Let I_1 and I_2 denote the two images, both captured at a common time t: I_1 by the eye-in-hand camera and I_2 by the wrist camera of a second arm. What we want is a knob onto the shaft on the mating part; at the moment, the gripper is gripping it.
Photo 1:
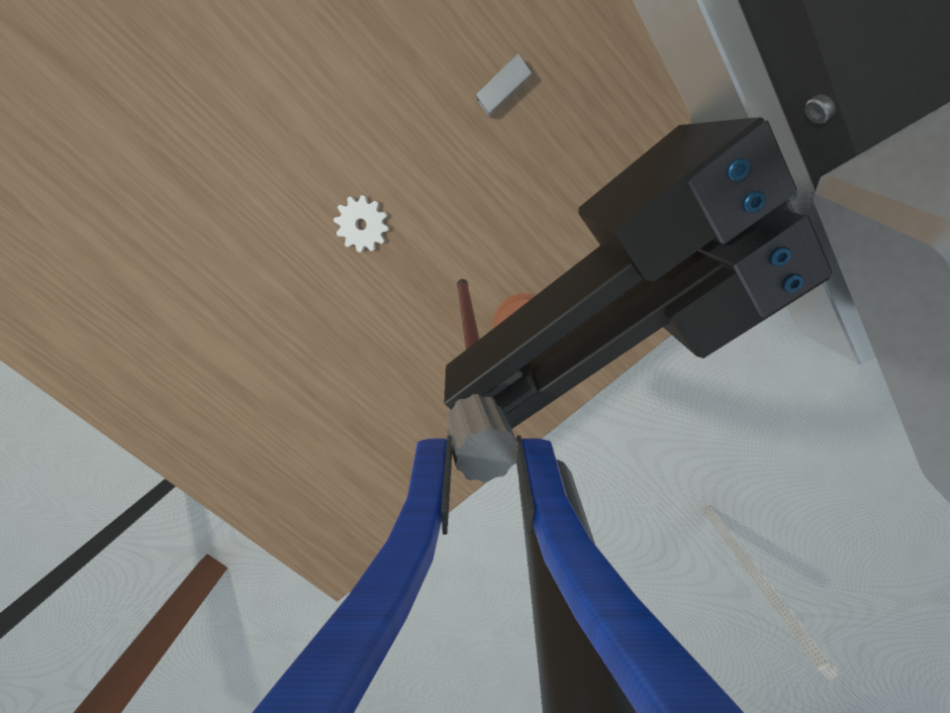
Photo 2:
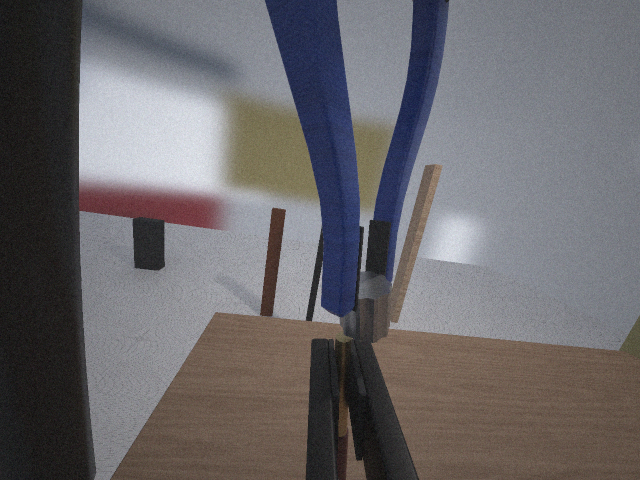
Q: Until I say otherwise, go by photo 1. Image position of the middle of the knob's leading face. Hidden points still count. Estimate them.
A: (474, 419)
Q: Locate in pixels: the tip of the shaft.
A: (486, 424)
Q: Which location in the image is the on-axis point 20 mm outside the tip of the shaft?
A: (495, 477)
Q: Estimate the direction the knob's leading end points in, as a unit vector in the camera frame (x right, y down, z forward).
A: [-0.19, -0.41, 0.89]
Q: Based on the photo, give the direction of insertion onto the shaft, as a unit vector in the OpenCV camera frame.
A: [-0.07, -0.43, 0.90]
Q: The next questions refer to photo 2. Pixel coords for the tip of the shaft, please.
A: (343, 336)
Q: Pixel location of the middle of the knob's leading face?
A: (364, 324)
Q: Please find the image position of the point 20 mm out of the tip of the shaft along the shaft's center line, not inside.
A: (345, 277)
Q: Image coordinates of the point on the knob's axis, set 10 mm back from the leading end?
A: (364, 296)
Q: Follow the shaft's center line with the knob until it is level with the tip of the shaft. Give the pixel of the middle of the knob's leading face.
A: (363, 337)
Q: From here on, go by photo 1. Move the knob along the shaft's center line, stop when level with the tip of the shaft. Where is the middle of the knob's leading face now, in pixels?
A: (473, 409)
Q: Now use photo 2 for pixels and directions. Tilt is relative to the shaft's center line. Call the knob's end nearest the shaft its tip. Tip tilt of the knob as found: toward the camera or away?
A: As found, the tip is tilted 7° away from the camera.
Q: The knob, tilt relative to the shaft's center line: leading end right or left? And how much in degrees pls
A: right, 3°
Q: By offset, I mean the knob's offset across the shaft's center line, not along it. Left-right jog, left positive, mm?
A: 6 mm
